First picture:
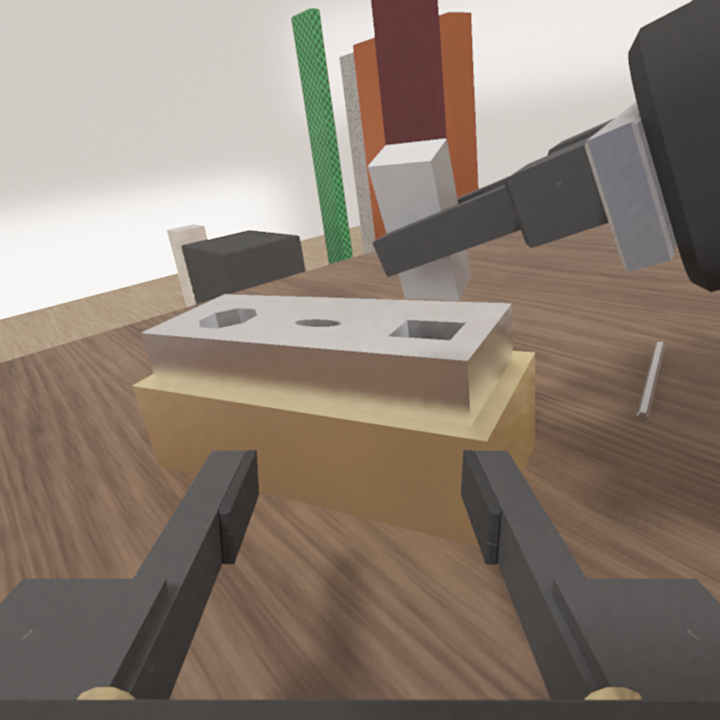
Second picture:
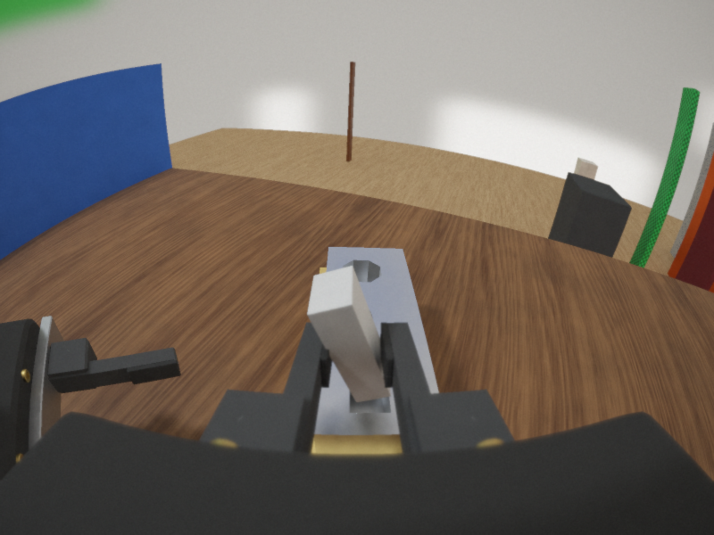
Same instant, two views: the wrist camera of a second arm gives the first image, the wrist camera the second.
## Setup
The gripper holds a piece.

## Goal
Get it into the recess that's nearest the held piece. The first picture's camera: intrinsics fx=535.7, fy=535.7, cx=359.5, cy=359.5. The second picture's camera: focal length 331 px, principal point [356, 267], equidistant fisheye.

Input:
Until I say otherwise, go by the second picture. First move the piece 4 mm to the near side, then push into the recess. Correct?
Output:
Not yet. That move goes the wrong way. Swing the piece's back end 19° right and 3° to the far side, pivoting on its tip. Move the piece 4 mm to the far side. Then slide it straight in.
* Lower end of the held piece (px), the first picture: [438, 287]
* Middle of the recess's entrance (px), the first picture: [427, 329]
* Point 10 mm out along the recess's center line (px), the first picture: [424, 296]
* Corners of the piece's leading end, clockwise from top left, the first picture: [418, 275], [471, 276], [459, 301], [405, 298]
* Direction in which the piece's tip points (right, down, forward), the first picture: [0.28, 0.72, 0.63]
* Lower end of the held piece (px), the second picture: [372, 379]
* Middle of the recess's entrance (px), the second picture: [369, 390]
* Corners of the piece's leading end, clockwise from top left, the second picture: [356, 364], [387, 357], [390, 396], [356, 402]
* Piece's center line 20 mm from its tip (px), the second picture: [354, 339]
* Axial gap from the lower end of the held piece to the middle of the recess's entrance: 13 mm
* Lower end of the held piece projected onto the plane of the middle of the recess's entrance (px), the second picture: [369, 400]
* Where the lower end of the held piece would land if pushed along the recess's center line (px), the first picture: [441, 330]
